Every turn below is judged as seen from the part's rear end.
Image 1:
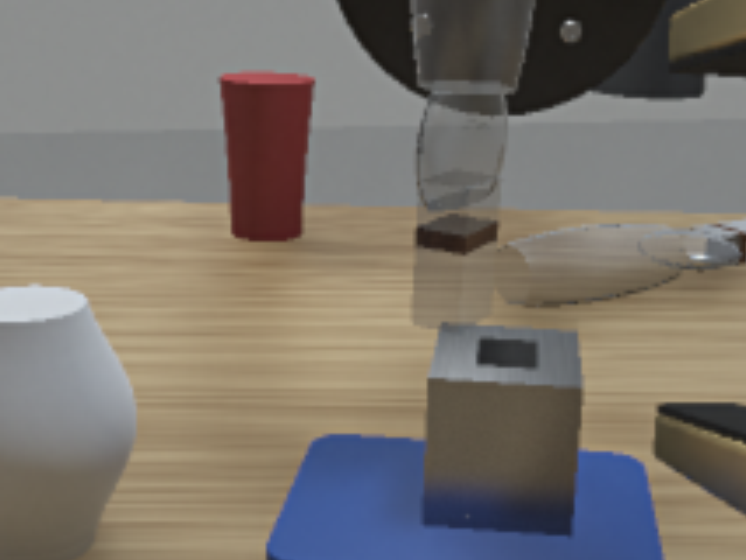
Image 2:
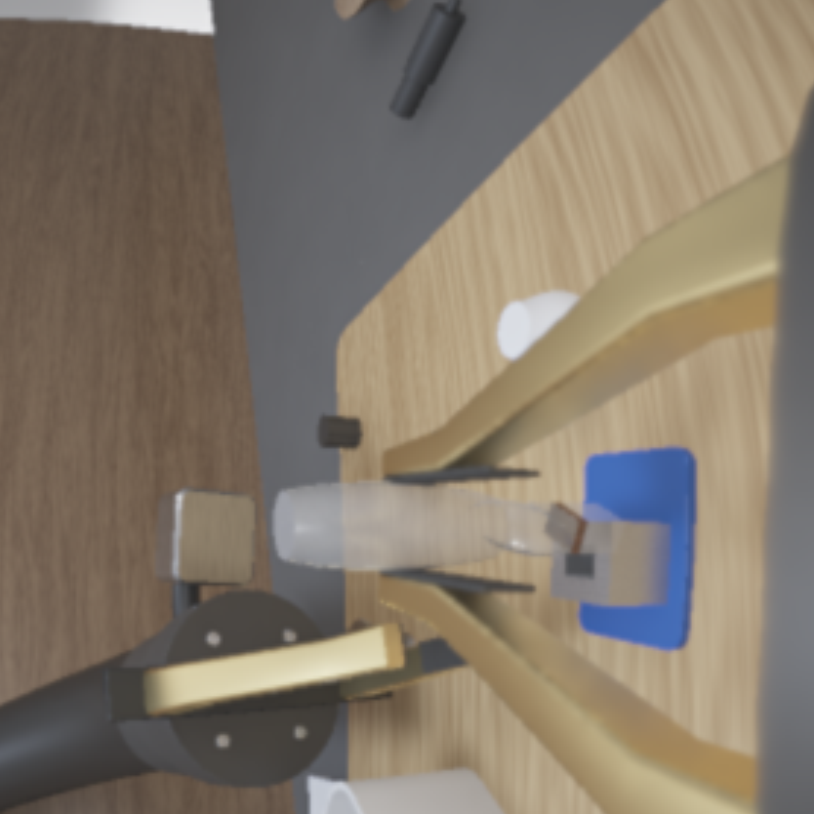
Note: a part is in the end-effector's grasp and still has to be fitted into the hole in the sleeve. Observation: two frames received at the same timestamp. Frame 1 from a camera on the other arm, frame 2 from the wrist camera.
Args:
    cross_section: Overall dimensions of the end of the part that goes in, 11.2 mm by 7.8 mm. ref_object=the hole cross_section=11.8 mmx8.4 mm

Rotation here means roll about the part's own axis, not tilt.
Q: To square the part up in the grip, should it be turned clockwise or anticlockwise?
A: anticlockwise
